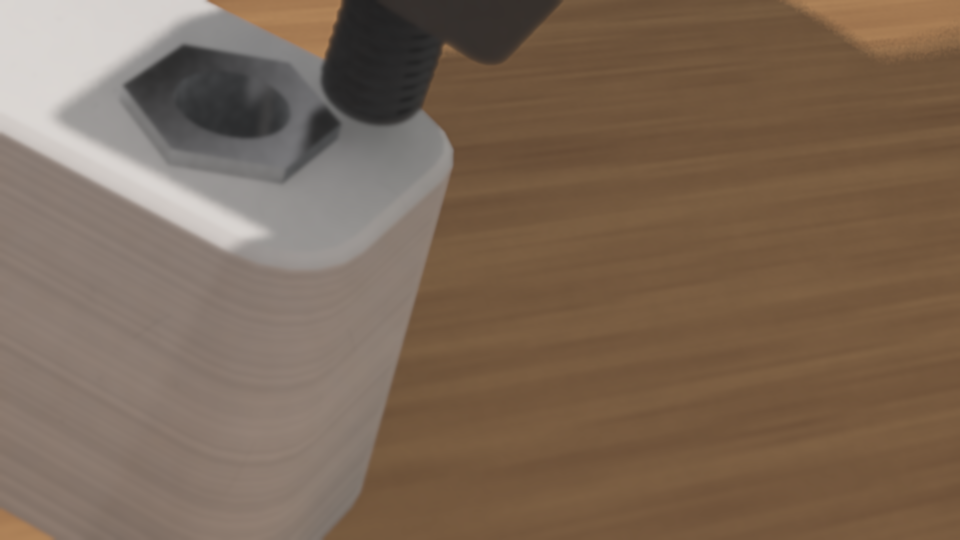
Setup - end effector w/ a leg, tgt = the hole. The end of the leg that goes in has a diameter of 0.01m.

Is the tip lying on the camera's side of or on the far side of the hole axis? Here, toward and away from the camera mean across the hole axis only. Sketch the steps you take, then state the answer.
Tip at (371, 89), hole at (232, 104)
Gap along the axis ≈ 1.9 mm
Pushed straight in, it lands at (366, 106)
Its miss has a component of 28.3 px away from the camera
Scale that way ≈ 5.97 px/mm
Offset = 28.3 / 5.97 = 4.7 mm
Answer: Far side
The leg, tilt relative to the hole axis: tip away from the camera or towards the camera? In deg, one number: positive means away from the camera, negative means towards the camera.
11
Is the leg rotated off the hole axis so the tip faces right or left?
Left
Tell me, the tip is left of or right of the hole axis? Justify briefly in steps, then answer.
Tip at (371, 89), hole at (232, 104)
Gap along the axis ≈ 1.9 mm
Pushed straight in, it lands at (366, 106)
Its miss has a component of 131.2 px right
Scale that way ≈ 11.05 px/mm
Offset = 131.2 / 11.05 = 11.9 mm
Answer: Right
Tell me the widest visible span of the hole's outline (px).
119 px
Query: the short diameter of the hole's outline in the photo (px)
64 px
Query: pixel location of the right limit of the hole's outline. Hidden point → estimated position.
(290, 117)
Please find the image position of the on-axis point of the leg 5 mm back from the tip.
(383, 51)
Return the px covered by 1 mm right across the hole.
11.2
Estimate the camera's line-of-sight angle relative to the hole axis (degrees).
57 degrees
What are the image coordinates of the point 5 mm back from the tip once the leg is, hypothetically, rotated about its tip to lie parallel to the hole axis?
(382, 44)
